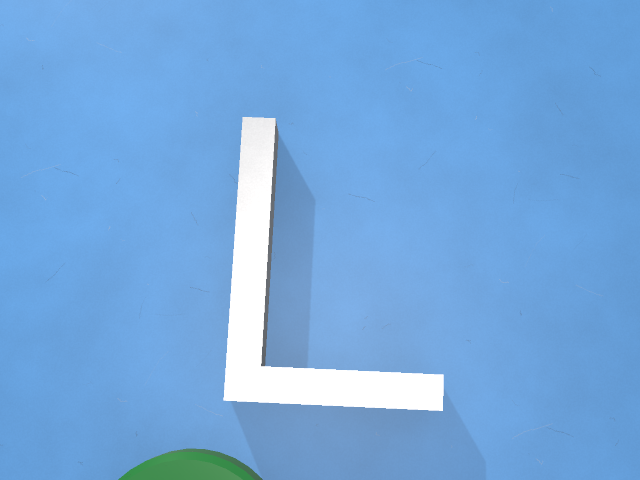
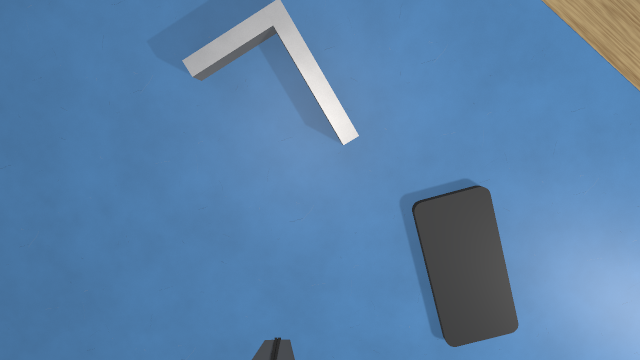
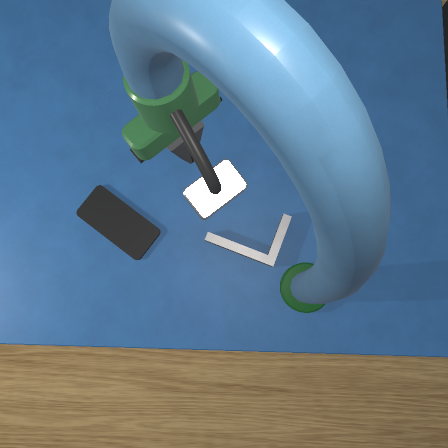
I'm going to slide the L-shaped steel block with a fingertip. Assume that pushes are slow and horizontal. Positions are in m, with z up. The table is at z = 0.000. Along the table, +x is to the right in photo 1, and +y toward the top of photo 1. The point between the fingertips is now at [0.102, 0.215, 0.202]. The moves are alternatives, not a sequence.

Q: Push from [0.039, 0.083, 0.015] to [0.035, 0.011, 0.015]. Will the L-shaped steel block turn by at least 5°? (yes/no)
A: no

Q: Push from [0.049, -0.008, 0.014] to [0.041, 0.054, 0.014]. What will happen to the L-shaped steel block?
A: It slides along with almost no turn.

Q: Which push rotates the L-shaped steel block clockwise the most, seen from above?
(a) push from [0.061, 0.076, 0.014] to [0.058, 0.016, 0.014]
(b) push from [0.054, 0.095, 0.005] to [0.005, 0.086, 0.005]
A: (a)

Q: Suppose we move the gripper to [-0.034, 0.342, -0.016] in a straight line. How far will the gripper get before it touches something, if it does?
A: About 0.253 m

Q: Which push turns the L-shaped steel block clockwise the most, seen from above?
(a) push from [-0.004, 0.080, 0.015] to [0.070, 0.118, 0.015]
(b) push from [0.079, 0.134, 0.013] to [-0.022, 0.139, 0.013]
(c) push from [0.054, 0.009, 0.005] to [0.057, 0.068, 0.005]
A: (a)

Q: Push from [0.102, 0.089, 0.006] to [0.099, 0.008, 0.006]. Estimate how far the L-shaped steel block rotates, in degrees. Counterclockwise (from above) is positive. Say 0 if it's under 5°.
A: -29

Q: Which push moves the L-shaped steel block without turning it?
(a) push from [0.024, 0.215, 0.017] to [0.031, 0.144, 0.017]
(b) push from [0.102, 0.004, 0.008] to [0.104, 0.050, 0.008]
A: (a)

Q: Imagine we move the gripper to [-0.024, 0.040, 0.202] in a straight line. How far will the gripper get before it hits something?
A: All the way

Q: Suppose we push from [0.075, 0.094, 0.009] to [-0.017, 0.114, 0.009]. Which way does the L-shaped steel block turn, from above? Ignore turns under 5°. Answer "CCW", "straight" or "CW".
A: CCW

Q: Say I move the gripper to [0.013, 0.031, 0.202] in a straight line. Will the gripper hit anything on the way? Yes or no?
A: No

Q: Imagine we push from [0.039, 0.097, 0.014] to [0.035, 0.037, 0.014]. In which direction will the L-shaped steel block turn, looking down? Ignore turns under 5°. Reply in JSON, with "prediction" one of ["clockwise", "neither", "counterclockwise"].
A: {"prediction": "neither"}

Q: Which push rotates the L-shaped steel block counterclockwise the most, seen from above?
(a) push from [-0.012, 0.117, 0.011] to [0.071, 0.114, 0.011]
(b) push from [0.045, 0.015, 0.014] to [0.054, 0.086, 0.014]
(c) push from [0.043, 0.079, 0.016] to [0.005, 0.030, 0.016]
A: (b)
